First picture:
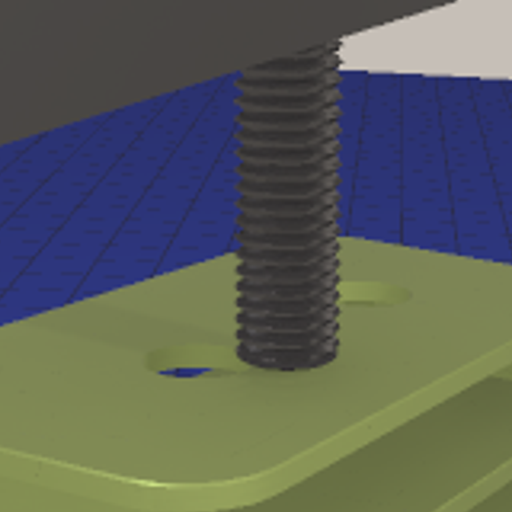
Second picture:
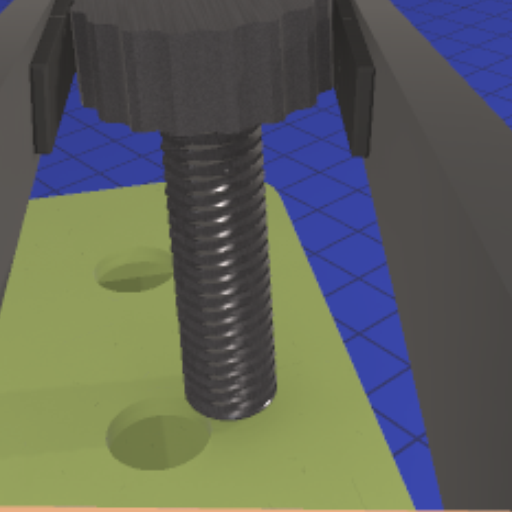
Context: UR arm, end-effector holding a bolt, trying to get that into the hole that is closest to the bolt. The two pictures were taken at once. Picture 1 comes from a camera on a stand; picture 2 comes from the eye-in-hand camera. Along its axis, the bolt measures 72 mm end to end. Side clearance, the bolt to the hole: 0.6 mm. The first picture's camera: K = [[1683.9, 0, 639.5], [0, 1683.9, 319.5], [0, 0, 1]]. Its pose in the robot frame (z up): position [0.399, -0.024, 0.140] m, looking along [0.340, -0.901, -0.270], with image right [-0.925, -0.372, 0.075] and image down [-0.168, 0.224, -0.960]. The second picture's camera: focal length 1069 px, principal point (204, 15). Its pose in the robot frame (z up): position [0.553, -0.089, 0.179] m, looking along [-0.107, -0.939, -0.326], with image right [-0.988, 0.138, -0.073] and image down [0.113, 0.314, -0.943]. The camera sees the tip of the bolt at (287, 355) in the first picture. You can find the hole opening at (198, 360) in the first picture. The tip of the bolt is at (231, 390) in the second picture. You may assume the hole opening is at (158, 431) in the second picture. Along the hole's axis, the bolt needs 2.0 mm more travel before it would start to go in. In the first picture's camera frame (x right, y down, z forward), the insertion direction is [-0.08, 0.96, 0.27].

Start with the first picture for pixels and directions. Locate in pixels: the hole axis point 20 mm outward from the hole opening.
(198, 234)

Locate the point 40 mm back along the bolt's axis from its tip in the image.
(288, 97)

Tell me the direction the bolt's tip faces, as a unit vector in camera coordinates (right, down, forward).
[-0.06, 0.96, 0.29]

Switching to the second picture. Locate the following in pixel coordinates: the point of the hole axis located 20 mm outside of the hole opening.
(147, 327)

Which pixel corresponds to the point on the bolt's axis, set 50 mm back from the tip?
(210, 122)

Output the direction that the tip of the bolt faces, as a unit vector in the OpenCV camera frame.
[0.07, 0.94, 0.35]

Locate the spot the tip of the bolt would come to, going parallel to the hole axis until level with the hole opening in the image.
(232, 400)

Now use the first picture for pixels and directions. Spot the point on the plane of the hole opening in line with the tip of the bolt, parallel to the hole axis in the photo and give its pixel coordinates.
(287, 367)

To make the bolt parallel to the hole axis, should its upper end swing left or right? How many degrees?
Right, 0.8°

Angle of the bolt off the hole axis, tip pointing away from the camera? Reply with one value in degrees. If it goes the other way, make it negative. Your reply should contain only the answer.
+0.9

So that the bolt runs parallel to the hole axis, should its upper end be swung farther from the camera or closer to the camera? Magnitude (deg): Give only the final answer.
Farther, 0.9°

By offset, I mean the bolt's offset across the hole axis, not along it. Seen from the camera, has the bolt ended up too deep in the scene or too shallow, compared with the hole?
Too shallow

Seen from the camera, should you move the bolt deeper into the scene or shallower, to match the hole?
Deeper

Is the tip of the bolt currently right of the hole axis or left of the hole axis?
Right

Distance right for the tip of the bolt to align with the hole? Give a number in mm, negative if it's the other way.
-13.4

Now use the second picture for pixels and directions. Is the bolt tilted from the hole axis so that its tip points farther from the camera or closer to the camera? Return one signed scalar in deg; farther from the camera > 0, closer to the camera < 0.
+1.2
